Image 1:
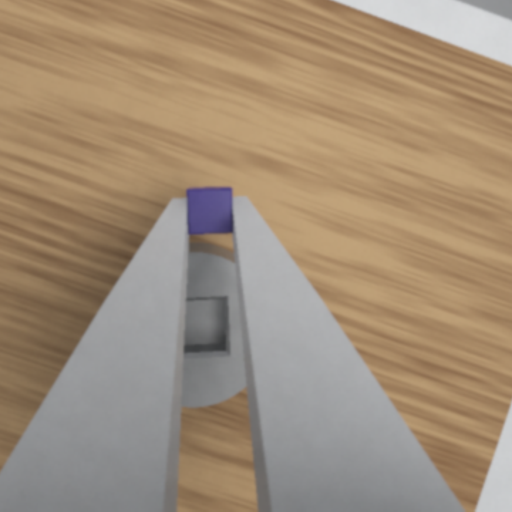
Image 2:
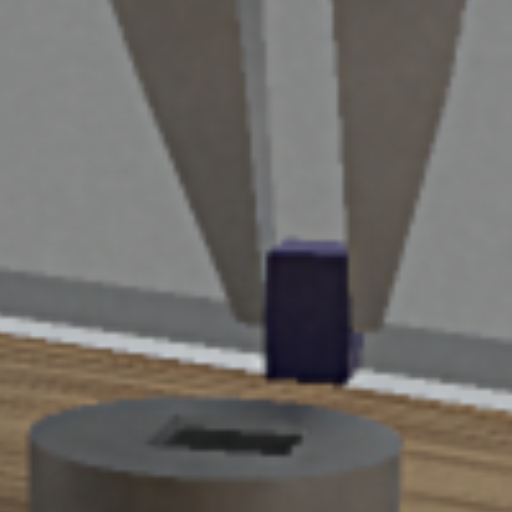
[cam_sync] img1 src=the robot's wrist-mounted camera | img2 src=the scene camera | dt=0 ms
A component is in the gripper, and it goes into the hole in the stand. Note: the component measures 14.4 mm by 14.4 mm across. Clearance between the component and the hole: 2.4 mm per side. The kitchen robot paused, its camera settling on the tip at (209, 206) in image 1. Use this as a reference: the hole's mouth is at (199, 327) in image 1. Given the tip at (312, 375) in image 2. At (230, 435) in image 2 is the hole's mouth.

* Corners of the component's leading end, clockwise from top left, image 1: (191, 188), (227, 188), (227, 223), (192, 224)
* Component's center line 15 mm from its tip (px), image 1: (209, 209)
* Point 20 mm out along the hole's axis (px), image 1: (197, 350)
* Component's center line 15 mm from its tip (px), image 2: (315, 288)
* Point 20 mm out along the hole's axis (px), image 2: (234, 306)
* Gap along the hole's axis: 1 mm
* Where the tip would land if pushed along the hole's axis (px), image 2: (312, 382)
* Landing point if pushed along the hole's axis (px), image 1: (209, 205)
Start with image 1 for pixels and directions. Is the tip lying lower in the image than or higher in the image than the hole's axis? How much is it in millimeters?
45 mm higher
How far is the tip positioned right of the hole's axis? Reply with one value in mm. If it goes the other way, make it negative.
+4
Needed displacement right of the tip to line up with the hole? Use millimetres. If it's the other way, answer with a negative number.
-4
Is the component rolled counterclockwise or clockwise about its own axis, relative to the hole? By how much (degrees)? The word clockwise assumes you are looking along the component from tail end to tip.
1 degree clockwise
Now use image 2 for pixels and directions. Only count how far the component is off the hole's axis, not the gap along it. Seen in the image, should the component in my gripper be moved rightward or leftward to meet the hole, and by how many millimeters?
Leftward, 13 mm
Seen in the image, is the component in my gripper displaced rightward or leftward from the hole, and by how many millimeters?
Rightward, 13 mm
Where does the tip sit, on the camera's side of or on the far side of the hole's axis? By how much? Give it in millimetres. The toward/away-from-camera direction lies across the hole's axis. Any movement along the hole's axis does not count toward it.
43 mm to the far side
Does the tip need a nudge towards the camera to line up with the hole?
Yes
